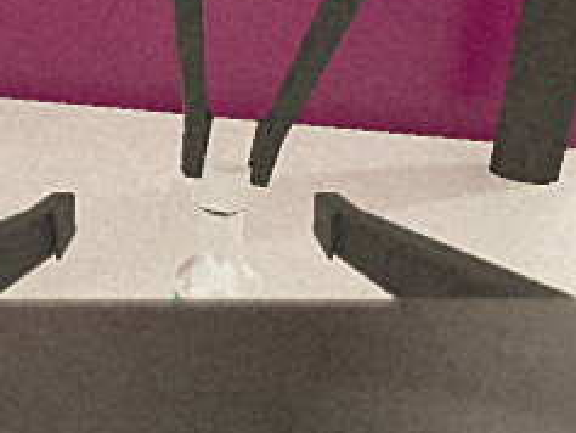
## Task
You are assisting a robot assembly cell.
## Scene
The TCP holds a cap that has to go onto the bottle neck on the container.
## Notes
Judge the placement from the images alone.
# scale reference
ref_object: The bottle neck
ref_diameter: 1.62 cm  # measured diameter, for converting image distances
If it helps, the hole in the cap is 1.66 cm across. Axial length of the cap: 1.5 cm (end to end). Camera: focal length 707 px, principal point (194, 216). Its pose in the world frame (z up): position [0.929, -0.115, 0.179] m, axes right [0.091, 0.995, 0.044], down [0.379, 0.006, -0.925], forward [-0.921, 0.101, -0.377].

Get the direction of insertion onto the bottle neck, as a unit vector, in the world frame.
[0.00, 0.00, -1.00]
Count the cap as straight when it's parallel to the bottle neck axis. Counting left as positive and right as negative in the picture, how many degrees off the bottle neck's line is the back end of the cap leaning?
-8.2°
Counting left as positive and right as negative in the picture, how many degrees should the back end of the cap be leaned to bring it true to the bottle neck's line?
8.2°
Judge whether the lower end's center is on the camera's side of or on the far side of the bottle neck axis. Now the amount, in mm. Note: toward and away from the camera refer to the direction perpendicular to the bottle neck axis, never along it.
Unclear from this view: probably between 5.0 mm to the camera's side and 6.0 mm to the far side. A closer look or another angle would help.
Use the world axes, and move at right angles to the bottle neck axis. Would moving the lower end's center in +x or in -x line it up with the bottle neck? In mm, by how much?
Can't tell exactly from this view: somewhere between 7.0 mm -x and 4.0 mm +x. A closer look or another angle would help.
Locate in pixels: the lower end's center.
(217, 202)
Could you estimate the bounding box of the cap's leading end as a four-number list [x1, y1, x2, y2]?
[192, 193, 242, 212]
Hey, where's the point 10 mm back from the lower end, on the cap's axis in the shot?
(223, 177)
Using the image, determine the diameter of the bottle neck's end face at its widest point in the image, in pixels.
43 px
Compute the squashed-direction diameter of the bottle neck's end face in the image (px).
16 px
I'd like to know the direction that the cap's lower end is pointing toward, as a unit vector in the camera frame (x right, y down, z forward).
[-0.19, 0.92, 0.34]
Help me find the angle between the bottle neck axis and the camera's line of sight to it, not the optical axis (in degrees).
68.7°
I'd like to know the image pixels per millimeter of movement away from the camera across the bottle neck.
1.0
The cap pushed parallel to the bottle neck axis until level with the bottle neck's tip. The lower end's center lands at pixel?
(217, 209)
